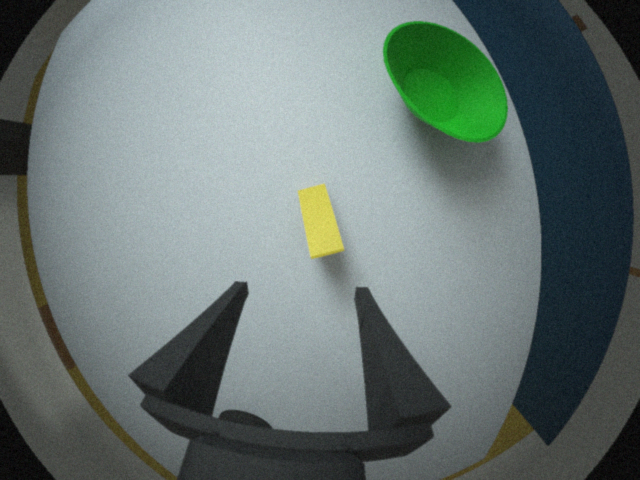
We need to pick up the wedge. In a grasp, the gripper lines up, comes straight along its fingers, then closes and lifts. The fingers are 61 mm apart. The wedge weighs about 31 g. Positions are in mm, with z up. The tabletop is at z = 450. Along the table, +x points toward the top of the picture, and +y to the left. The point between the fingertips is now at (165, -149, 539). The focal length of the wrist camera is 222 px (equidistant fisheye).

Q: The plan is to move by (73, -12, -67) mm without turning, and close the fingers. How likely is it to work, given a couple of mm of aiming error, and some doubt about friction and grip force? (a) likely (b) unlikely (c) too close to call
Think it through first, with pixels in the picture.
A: Open fingertips: (285, 174) and (358, 177)
Their height above the table: 21 mm
Way in: clear.
Between the pads: nothing. They close 17 mm to the side of it.
Answer: b
